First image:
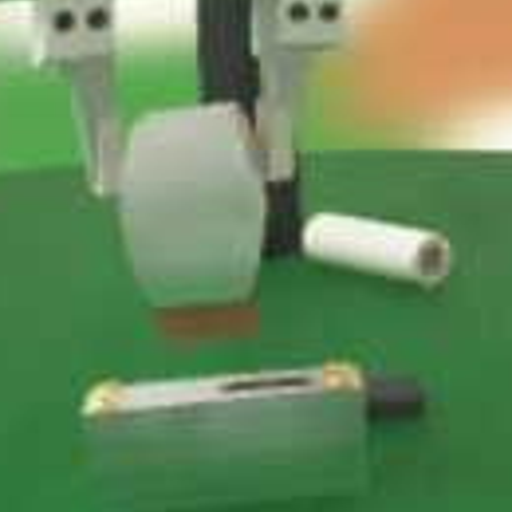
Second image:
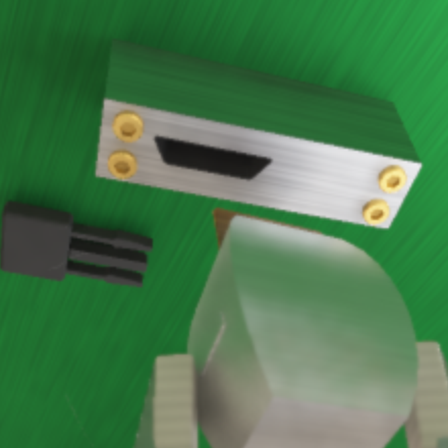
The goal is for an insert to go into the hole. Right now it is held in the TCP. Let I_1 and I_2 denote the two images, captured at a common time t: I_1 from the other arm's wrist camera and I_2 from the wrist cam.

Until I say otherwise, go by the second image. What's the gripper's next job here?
Tilt the insert's rear end 3° to the left, pivoting on its tip. Turn it 5° anticlockwise, as seen from its rear end. Move the insert 10.0 mm to the left and 11.9 mm nearer to the camera. Then push it straight in.
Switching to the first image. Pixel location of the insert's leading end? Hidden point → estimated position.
[210, 336]
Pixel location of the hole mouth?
[266, 384]
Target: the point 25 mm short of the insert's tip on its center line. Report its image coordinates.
[200, 244]
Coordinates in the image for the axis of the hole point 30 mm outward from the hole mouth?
[259, 271]
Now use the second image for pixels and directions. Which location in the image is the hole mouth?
[211, 160]
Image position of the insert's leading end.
[264, 230]
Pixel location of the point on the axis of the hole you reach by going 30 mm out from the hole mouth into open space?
[218, 244]
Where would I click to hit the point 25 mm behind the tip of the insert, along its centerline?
[283, 304]
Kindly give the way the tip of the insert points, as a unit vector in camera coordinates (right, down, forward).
[-0.10, -0.73, 0.68]
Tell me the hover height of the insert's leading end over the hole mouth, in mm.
12.0
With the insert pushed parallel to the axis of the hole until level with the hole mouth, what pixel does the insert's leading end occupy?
[260, 199]
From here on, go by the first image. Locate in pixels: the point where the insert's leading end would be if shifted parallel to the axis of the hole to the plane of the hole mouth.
[214, 379]
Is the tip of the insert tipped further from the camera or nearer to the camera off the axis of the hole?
Further
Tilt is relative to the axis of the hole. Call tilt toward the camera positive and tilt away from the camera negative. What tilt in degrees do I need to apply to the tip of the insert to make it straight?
+3°
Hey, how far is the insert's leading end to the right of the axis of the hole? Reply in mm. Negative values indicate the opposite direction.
-13.5
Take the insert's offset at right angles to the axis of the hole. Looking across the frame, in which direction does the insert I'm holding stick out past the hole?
To the left.
